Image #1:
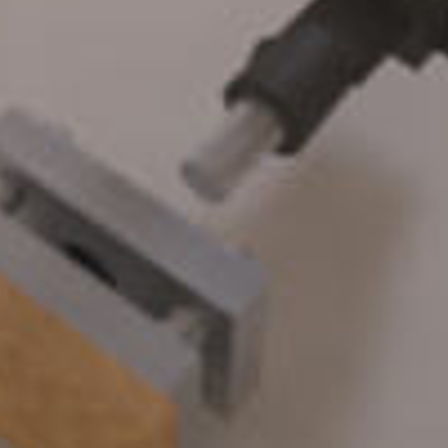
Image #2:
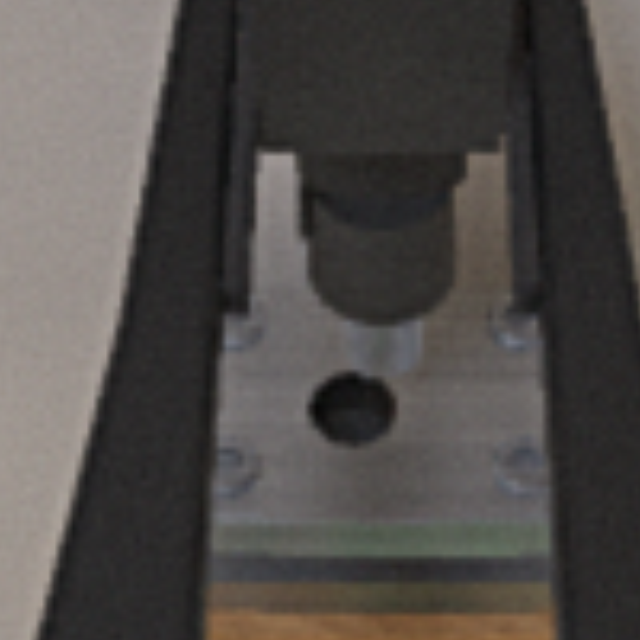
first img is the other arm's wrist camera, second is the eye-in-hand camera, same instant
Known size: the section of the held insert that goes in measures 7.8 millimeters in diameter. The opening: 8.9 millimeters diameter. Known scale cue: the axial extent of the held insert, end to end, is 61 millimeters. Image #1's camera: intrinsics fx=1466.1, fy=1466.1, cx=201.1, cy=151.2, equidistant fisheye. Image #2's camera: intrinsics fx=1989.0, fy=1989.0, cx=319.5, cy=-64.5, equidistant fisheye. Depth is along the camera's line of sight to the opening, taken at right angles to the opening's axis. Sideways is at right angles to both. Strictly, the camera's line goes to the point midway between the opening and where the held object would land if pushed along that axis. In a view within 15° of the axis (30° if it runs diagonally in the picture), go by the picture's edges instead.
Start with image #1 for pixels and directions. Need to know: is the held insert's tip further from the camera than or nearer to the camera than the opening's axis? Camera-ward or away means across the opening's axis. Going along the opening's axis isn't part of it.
Nearer
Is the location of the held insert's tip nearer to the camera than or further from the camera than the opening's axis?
Nearer
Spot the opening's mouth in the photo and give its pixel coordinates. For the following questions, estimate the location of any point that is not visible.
(127, 230)
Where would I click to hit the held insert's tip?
(201, 182)
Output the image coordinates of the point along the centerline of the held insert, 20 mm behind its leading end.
(292, 87)
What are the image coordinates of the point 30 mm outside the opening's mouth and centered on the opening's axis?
(268, 84)
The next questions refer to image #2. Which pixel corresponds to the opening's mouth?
(352, 408)
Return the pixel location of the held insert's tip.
(381, 346)
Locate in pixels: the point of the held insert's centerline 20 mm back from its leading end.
(381, 218)
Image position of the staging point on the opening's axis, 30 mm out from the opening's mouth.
(349, 227)
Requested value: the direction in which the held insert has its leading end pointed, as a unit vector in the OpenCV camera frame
[0.02, 0.71, 0.70]
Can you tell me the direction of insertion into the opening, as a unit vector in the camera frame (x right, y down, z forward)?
[0.02, 0.71, 0.70]
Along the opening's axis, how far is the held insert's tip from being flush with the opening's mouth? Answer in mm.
11.6 mm
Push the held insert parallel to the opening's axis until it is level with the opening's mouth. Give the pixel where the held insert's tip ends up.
(381, 410)
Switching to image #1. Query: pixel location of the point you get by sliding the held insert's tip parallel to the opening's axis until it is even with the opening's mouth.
(144, 242)
